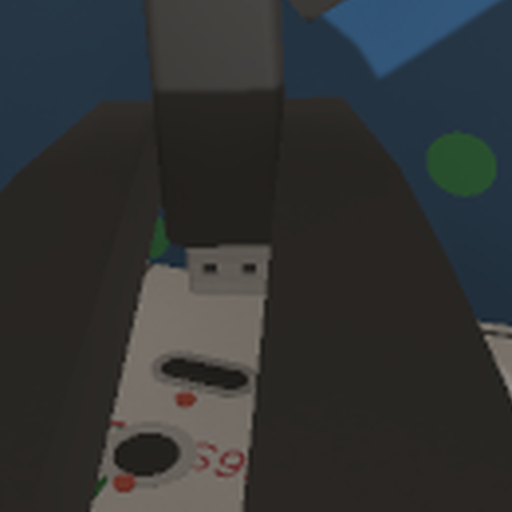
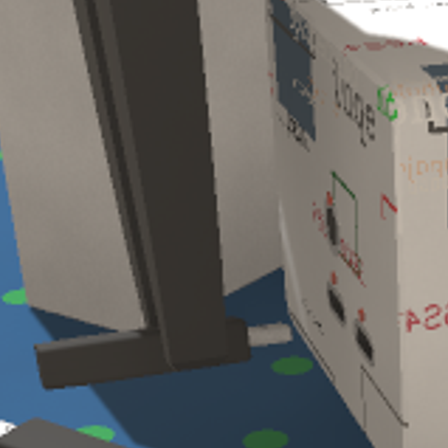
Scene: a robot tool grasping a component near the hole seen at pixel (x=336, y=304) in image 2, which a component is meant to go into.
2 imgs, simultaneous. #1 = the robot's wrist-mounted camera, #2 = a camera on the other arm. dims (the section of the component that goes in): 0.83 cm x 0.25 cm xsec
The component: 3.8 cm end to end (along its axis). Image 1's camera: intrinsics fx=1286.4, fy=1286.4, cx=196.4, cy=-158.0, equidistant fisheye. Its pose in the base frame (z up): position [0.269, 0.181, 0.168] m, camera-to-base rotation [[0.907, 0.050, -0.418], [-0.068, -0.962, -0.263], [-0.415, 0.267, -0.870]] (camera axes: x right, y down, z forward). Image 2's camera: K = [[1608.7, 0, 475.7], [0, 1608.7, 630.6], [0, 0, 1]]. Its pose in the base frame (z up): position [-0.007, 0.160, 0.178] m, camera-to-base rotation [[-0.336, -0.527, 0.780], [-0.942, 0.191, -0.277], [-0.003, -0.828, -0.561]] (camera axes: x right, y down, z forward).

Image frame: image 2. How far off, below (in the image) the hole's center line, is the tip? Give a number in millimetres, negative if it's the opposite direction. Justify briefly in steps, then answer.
Tip at (286, 331), hole at (336, 304)
Gap along the axis ≈ 7.8 mm
Pushed straight in, it lands at (334, 324)
Its miss has a component of 20.0 px down in the image
Scale that way ≈ 6.48 px/mm
Offset = 20.0 / 6.48 = 3.1 mm
So: 3.1
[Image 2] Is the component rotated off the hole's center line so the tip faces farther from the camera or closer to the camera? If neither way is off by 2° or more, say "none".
none
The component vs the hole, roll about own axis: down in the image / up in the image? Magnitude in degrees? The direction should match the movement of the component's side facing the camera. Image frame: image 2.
up, 19°
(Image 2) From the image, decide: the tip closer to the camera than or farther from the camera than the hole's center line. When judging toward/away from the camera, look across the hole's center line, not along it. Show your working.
Image 2: tip at (286, 331), hole at (336, 304)
Image 1: tip at (232, 289), hole at (204, 374)
Let g be the gap along the axis, d the offset away from image 2's camera, and s the offset downward in image 2
s ≈ 3.1 mm
In image 2 it looks 8.4 mm out along the axis: 0.97 g + 0.23 d = 8.4
In image 1 it looks 3.4 mm across the axis (right is positive): 1.0 d + 0.07 s = 3.4
Solving: g = 7.9 mm, d = 3.2 mm
So: farther
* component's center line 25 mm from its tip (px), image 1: (216, 55)
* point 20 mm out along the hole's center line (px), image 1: (189, 201)
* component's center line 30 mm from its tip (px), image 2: (94, 359)
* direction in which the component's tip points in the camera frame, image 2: [0.94, -0.19, 0.28]
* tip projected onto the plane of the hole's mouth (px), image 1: (237, 353)
